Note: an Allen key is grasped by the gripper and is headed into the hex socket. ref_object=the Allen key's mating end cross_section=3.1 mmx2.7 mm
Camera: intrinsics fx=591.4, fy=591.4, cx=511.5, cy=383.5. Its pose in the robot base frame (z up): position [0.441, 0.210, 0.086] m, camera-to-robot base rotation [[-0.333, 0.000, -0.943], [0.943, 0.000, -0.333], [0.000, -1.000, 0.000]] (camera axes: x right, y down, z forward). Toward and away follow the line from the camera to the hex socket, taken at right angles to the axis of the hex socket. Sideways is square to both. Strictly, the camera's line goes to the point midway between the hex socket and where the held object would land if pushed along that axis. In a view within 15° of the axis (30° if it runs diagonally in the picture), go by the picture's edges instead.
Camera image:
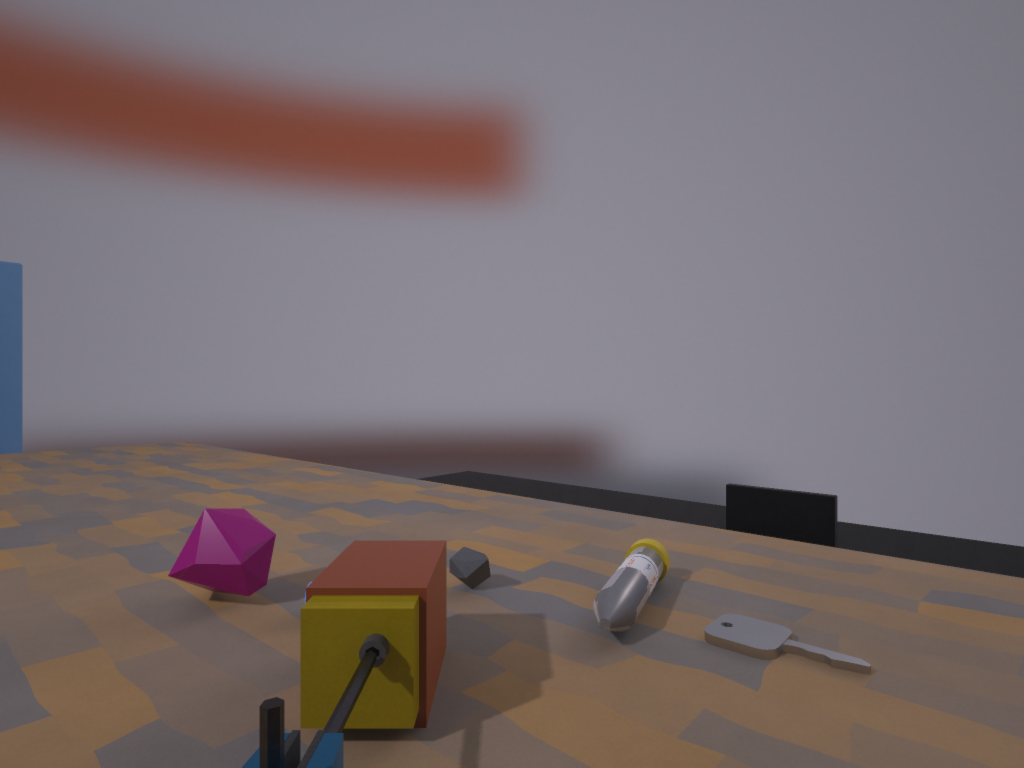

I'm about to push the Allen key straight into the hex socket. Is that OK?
Yes. It's lined up and straight, so slide it straight in.

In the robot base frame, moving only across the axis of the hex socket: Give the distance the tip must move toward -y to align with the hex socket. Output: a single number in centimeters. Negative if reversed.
0.0

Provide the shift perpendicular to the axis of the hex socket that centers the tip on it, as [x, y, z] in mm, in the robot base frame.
[0.0, 0.1, -0.1]

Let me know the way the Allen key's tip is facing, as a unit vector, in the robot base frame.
[-0.94, -0.33, 0.00]

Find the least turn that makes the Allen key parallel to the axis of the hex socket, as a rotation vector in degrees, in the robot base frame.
[0, 0, 0]
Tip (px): (370, 656)
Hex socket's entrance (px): (372, 654)
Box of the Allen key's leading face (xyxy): [364, 650, 376, 663]
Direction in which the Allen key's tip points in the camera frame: [0.00, 0.00, 1.00]
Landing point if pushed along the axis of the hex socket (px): (372, 654)
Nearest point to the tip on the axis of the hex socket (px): (371, 657)
